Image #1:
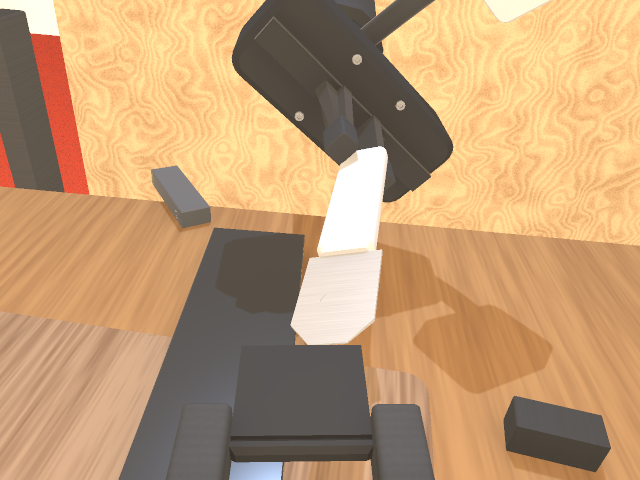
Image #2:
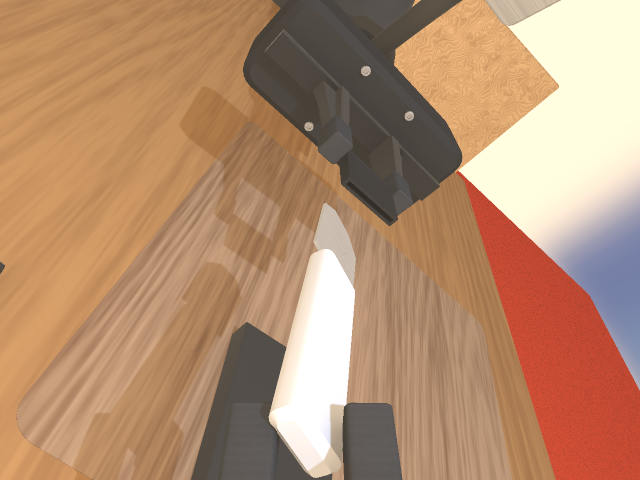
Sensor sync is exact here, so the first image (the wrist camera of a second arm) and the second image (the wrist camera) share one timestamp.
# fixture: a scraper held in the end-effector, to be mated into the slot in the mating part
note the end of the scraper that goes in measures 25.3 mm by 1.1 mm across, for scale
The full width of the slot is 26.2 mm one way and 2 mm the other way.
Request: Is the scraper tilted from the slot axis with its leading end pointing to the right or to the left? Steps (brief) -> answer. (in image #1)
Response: Leading end at [327, 344]
50 mm back along its center line: [349, 235]
If it were straight, that would be at [321, 238]
The difference has a component of 27.5 px to the right
At about 2.82 px/mm, that's 27.5 / 2.82 = 9.8 mm
Its tail end leans asin(9.8 / 50) = 11° that way, so its leading end points to the left
Final answer: left
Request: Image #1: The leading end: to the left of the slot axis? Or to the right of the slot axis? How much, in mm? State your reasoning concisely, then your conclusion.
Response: Leading end at [327, 344], slot at [301, 351]
Gap along the axis ≈ 11.6 mm
Pushed straight in, it lands at [329, 378]
Its miss has a component of 26.9 px to the right
Scale that way ≈ 3.97 px/mm
Offset = 26.9 / 3.97 = 6.8 mm
Final answer: 6.8 mm right
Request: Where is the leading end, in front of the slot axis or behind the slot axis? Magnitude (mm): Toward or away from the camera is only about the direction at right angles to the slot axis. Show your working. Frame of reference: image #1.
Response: Image #1: leading end at [327, 344], slot at [301, 351]
Image #2: leading end at [341, 222], slot at [370, 202]
Let g be the gap along the axis, d the offset away from image #1's camera, and s the offset to the right in image #1
s ≈ 6.8 mm
In image #1 it looks 2.0 mm out along the axis: 0.75 g - 0.67 d + 0.02 s = 2.0
In image #2 it looks 6.0 mm out along the axis: 0.53 g + 0.45 d - 0.72 s = 6.0
Solving: g = 11.8 mm, d = 10.4 mm
Final answer: 10.4 mm behind
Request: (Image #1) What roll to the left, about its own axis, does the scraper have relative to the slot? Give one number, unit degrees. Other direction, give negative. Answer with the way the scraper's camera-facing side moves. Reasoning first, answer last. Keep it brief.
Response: Across its leading end, its midline runs from [308, 345] to [347, 342]
Matched to the slot, that would run from [307, 341] to [347, 347]
So it's rolled about 18° to the left
Final answer: 18
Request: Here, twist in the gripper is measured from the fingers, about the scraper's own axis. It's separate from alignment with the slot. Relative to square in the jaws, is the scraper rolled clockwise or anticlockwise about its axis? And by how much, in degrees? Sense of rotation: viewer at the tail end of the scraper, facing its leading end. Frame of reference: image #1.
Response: 28° anticlockwise
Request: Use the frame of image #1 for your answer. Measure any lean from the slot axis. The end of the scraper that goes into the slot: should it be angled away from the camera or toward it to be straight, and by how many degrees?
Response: Toward the camera, 2°
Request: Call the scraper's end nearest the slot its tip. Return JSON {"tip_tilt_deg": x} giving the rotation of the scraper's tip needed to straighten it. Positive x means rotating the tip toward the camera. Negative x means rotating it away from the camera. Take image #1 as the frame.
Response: {"tip_tilt_deg": 2}
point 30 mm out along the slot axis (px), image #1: [301, 273]
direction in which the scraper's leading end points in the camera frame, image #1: [-0.17, 0.61, -0.78]
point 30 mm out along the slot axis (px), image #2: [377, 246]
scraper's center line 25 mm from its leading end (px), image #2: [336, 252]
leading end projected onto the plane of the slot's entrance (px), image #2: [340, 206]
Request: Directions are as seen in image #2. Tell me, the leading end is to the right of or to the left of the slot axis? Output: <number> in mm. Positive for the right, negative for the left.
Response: -12.3
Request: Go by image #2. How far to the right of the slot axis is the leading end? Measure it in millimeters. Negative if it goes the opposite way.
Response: -12.3
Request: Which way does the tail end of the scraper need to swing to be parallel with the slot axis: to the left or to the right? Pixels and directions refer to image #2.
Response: right
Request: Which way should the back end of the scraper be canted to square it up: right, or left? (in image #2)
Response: It should be canted right.
